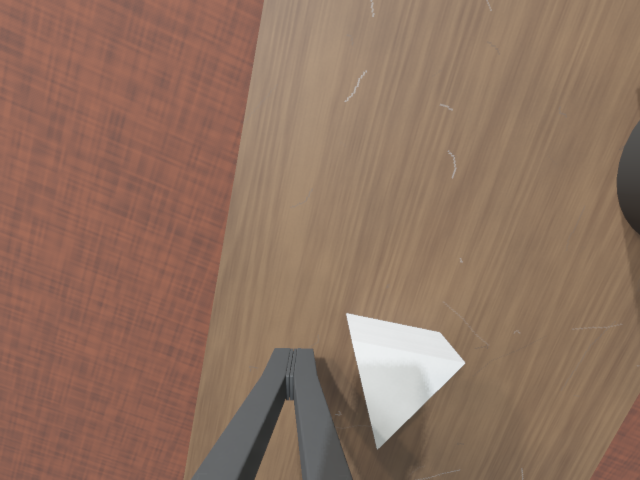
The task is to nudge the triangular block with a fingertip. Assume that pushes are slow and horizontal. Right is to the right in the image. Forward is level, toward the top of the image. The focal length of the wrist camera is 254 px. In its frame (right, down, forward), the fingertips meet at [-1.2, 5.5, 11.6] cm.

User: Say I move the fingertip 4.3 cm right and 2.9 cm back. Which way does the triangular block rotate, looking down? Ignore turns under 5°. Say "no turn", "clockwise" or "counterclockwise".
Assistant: counterclockwise
